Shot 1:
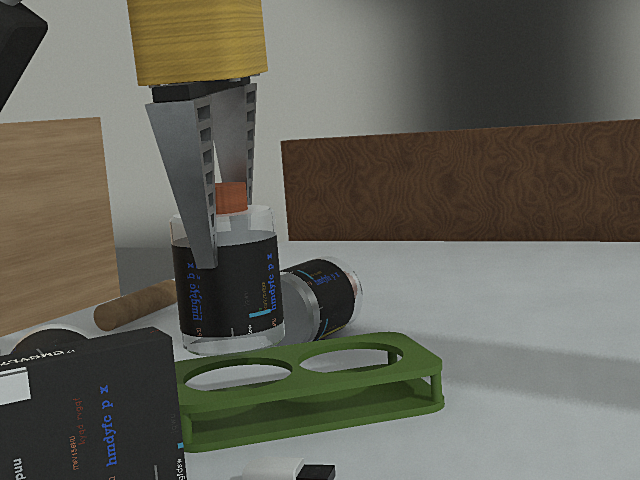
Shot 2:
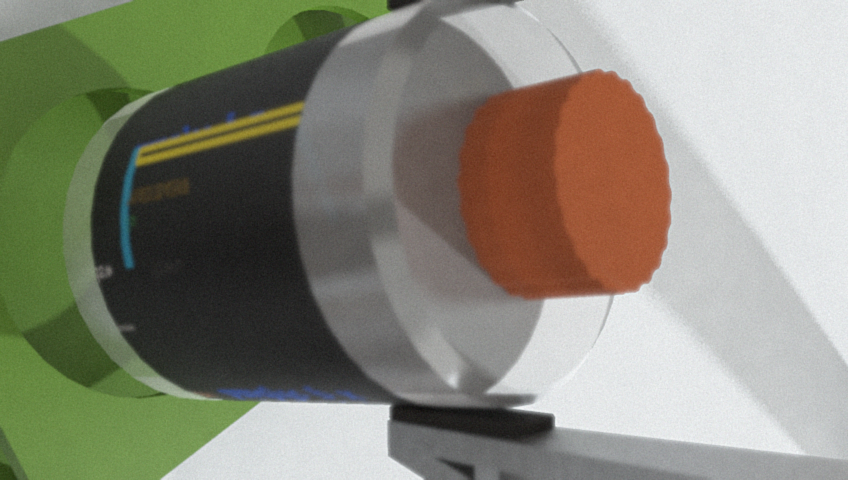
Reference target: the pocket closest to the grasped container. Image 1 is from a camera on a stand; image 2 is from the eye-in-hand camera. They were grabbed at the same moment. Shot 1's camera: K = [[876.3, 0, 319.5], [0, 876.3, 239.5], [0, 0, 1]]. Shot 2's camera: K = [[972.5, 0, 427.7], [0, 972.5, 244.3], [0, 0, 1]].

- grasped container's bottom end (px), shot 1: [234, 343]
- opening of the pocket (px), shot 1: [238, 373]
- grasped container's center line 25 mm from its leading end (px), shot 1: [229, 289]
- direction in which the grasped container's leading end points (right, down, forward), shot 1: [0.08, 0.99, 0.15]
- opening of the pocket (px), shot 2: [145, 241]
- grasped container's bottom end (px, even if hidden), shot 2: [200, 243]
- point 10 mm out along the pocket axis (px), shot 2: [180, 235]
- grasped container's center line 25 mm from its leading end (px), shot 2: [309, 227]
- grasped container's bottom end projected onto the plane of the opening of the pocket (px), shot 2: [145, 251]
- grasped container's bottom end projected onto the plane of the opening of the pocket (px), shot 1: [237, 374]
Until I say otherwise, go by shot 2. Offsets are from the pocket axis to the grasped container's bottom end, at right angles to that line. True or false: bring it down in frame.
False
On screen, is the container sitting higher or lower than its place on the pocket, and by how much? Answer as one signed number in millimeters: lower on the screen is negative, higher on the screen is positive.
-1.7 mm
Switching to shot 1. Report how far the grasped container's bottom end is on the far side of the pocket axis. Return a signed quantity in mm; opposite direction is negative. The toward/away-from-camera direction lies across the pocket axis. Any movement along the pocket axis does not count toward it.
-1.7
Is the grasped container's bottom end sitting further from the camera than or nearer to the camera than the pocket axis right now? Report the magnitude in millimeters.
1.7 mm nearer
